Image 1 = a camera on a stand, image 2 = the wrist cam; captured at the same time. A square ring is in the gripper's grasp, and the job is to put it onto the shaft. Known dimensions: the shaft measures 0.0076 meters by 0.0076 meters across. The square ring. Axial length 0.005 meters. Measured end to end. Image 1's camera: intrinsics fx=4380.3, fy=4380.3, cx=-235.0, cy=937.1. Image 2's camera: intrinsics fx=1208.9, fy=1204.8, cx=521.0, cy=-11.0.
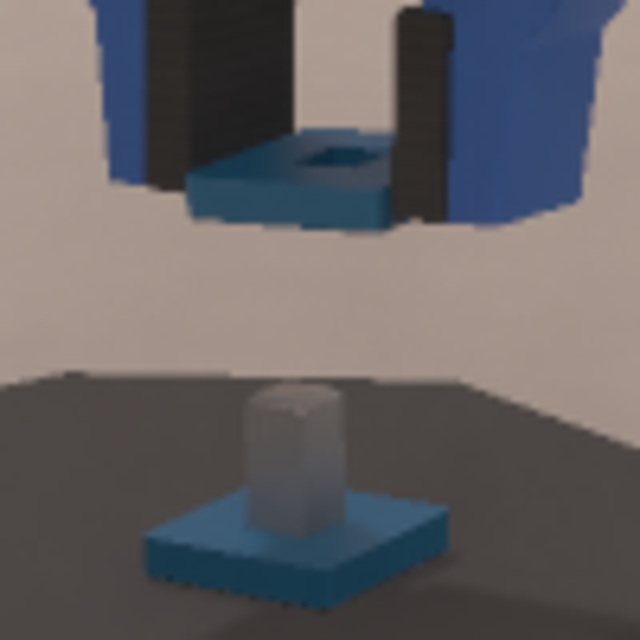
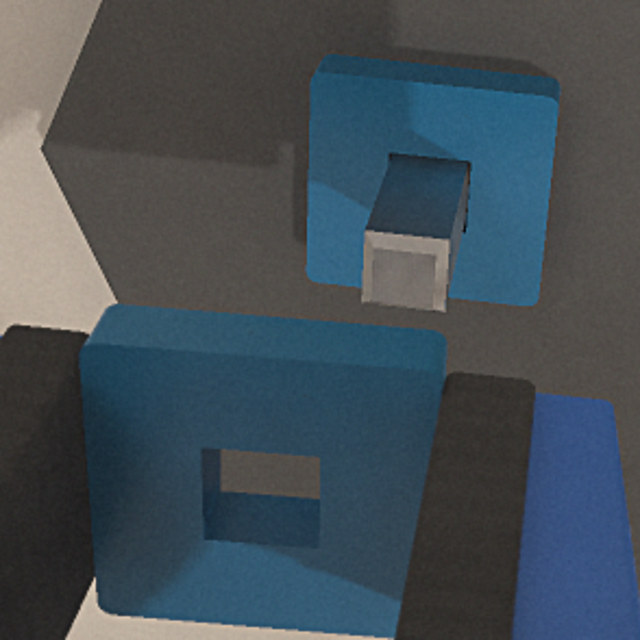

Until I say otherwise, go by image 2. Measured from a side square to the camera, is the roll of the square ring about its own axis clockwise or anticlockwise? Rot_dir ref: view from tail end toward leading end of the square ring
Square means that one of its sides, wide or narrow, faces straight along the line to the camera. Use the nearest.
Anticlockwise

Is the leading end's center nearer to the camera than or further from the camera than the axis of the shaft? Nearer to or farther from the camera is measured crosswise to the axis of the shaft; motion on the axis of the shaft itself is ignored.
Further

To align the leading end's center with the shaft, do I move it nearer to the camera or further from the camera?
Nearer

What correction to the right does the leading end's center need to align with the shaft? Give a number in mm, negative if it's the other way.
5.3

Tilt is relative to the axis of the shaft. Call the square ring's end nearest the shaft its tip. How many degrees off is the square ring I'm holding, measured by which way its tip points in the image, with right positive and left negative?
-2°

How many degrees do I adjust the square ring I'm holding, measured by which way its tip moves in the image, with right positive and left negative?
2°
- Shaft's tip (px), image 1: (293, 389)
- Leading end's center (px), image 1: (345, 201)
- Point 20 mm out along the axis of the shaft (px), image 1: (288, 205)
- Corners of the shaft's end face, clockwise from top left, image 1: (256, 393), (286, 379), (329, 386), (300, 399)
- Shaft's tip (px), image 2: (403, 278)
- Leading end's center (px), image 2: (276, 451)
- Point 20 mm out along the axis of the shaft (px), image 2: (357, 435)
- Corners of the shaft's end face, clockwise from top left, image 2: (373, 247), (436, 255), (432, 308), (370, 300)
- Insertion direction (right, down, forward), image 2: [0.07, -0.35, 0.93]
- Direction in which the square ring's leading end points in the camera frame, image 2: [0.04, -0.35, 0.93]
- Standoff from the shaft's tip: 20.7 mm
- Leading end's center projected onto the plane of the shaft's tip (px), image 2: (337, 287)
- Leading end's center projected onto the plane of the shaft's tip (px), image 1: (348, 392)

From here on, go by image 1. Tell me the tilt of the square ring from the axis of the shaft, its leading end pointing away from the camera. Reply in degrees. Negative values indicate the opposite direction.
-1
